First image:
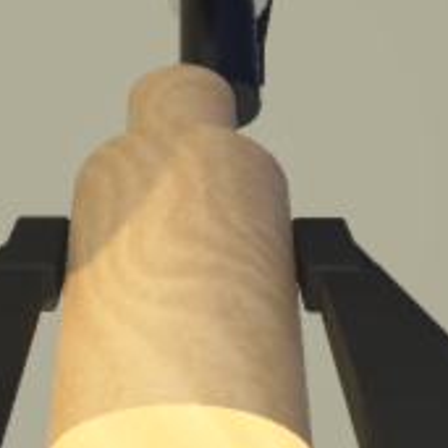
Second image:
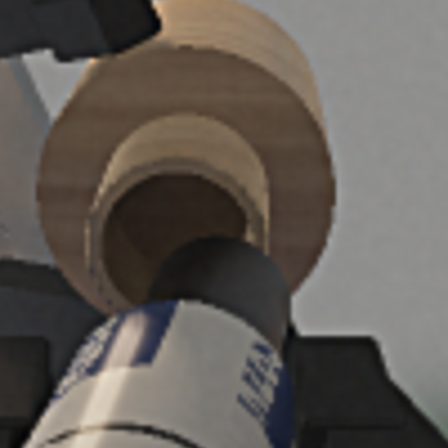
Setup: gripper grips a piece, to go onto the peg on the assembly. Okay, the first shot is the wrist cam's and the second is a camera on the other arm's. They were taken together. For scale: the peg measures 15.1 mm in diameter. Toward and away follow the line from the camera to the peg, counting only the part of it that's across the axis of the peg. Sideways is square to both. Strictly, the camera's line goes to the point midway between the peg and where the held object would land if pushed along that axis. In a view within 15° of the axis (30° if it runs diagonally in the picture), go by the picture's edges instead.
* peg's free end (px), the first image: (220, 106)
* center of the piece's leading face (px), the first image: (181, 104)
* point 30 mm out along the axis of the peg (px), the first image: (225, 244)
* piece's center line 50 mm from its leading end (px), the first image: (180, 336)
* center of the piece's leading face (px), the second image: (176, 246)
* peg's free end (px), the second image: (220, 303)
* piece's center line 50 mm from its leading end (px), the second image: (193, 148)
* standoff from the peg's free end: 1.2 mm
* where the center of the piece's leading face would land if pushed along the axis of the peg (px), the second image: (175, 250)
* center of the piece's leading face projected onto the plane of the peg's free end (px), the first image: (181, 99)
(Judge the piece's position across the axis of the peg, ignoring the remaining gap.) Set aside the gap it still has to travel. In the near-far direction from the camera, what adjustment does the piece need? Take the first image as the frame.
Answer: Move it farther from the camera.
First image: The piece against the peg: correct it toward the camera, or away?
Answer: away
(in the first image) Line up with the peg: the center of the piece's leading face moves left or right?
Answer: right
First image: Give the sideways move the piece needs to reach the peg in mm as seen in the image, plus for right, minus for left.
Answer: +7.1 mm
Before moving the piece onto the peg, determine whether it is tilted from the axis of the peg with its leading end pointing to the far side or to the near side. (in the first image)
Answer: far side
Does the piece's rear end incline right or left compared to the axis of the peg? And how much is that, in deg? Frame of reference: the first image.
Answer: 0°
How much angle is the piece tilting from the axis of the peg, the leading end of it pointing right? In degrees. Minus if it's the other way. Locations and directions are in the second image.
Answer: +5
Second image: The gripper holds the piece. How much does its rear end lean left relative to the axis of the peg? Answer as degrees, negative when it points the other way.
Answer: +5
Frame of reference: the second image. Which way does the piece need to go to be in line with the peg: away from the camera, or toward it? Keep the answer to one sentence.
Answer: It needs to go away from the camera.
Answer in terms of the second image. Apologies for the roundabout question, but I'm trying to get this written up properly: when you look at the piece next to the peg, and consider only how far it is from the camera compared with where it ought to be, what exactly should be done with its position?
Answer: Move it farther from the camera
